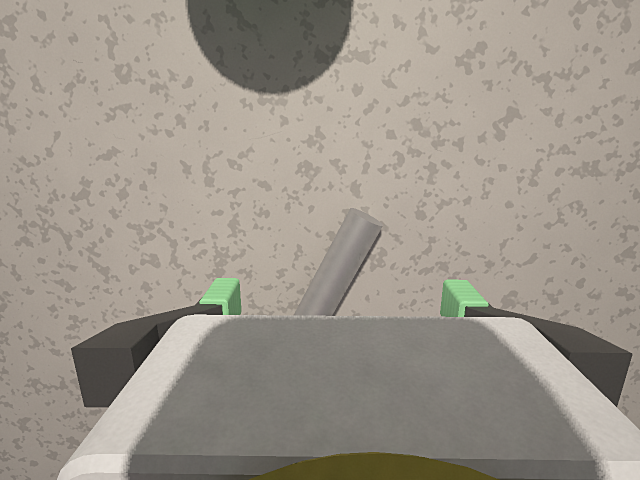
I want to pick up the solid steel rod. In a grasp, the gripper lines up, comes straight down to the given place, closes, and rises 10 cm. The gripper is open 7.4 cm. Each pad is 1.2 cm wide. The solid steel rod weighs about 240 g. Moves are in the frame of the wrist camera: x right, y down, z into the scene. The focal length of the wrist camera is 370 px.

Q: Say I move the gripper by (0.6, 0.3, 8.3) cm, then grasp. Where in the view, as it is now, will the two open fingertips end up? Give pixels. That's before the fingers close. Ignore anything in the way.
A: (280, 280) and (404, 281)

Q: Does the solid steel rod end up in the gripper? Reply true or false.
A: true

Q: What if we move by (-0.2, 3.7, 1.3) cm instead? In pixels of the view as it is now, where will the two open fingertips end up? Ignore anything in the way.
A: (241, 382) and (425, 384)
